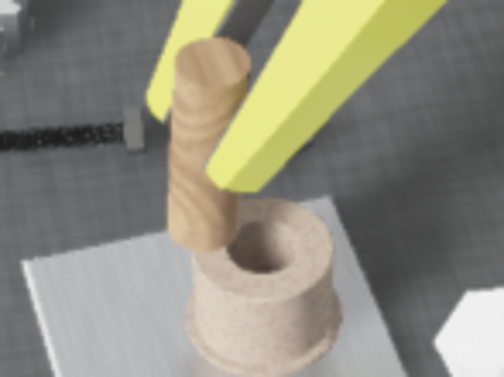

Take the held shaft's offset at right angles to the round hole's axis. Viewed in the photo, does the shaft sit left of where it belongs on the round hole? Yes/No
Yes

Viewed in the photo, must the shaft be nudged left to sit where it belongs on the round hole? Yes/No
No

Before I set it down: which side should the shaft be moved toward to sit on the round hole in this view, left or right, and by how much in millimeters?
Right, 11.8 millimeters

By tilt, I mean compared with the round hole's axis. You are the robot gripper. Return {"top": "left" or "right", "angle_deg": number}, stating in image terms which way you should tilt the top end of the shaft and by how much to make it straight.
{"top": "left", "angle_deg": 4}

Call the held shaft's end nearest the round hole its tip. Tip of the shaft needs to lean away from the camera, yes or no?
Yes

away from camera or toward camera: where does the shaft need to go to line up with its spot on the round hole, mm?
toward camera, 4.1 mm
